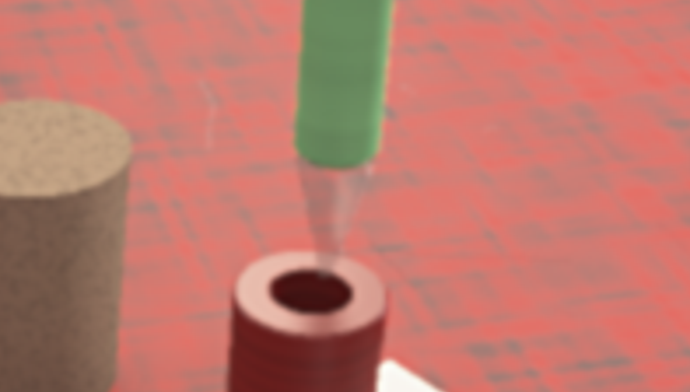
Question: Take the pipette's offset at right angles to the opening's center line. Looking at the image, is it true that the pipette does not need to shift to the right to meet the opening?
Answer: Yes
